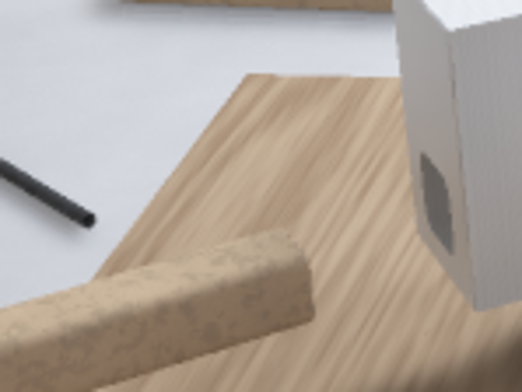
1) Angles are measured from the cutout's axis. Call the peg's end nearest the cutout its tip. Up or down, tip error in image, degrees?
Up 2°
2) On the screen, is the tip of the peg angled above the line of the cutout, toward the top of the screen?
Yes
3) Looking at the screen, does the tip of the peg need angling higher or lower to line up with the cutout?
Lower
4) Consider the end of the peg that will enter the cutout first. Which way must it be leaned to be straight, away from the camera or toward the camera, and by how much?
Toward the camera, 7°
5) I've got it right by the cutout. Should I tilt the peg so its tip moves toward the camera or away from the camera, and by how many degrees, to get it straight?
Tip toward the camera, 7°
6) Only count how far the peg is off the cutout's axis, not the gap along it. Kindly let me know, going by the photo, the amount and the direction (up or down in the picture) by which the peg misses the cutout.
Down, 7.0 mm
